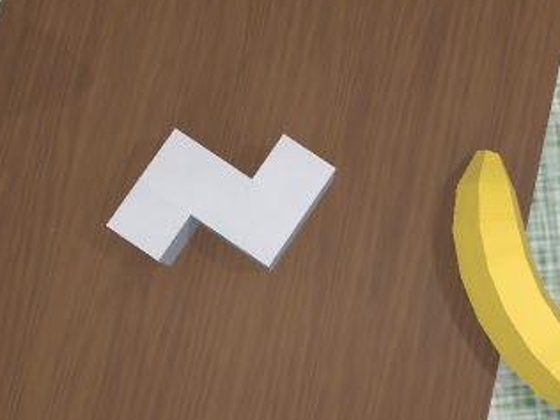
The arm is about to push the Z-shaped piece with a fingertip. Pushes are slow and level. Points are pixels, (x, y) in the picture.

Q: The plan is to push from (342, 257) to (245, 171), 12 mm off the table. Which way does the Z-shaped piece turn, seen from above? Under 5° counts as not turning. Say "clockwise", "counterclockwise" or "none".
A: counterclockwise
